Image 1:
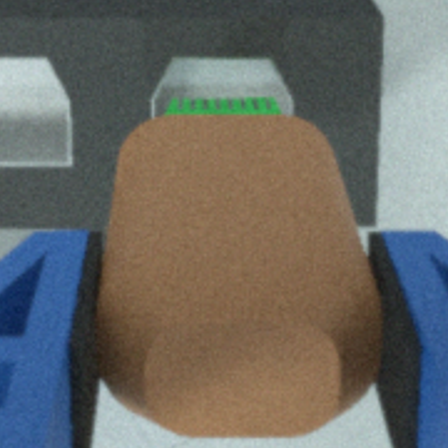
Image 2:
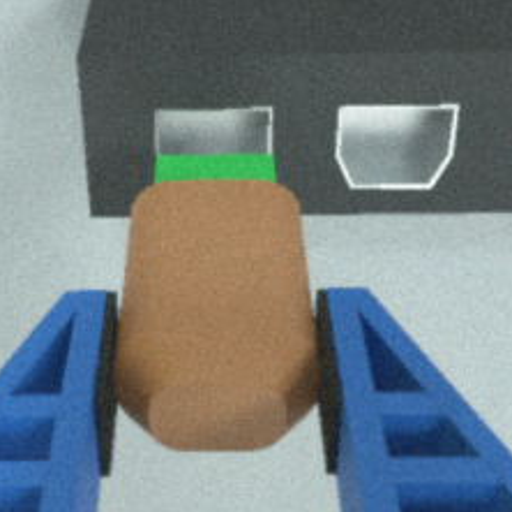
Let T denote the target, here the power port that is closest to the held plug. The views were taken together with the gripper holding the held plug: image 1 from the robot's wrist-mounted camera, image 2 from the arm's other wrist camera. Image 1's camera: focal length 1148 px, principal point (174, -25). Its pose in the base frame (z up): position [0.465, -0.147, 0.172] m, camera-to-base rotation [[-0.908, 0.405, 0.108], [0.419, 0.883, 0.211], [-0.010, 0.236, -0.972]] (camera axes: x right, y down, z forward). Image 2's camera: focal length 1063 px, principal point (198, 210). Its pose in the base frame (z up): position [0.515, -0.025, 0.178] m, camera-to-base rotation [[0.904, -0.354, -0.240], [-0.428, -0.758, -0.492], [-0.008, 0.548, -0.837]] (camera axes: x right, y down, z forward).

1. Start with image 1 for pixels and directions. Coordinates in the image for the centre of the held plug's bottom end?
(223, 150)

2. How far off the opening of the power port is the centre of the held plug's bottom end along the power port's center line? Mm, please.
12.4 mm

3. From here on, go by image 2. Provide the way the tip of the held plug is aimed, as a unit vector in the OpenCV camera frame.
[0.01, -0.55, 0.84]

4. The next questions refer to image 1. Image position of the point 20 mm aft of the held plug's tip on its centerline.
(229, 229)

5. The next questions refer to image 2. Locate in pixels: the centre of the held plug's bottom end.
(215, 192)

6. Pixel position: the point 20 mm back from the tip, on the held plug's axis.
(216, 276)

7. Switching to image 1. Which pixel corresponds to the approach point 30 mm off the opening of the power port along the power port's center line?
(230, 217)

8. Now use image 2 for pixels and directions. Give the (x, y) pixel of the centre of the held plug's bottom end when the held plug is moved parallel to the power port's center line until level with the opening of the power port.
(214, 149)

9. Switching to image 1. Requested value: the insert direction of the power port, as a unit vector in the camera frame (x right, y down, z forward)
[0.01, -0.24, 0.97]

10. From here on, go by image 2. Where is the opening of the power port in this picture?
(213, 149)

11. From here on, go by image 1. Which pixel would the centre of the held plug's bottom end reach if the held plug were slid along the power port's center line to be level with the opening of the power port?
(220, 112)

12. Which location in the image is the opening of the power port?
(221, 111)

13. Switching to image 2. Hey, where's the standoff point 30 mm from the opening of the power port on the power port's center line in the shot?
(214, 265)
